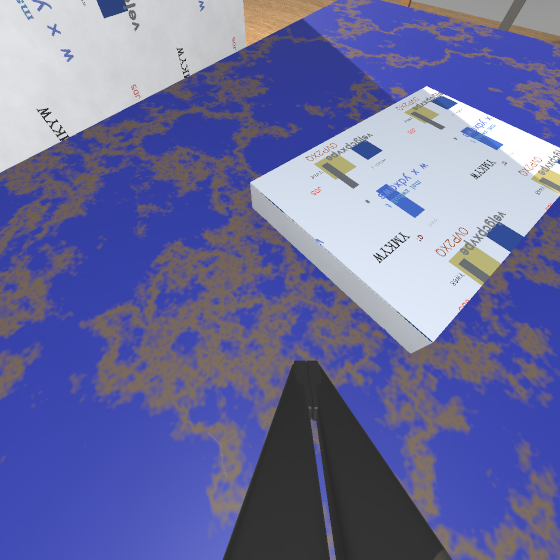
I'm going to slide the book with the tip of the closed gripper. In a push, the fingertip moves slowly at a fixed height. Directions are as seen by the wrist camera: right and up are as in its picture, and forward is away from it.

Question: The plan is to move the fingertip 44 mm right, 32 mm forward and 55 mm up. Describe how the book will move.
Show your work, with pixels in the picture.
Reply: The push goes from (305, 365) to (371, 258).
In the picture, it goes mostly up.
The center of mass is at (420, 184). Projected to the push's height, it's at (415, 192).
The push's line passes through the center of mass.
Pushing up, through the center of mass, slides it with almost no turn.
Answer: It slides along with almost no turn.

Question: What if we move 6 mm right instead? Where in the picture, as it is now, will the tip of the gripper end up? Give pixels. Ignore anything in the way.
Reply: (317, 365)

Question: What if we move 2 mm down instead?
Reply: (305, 370)
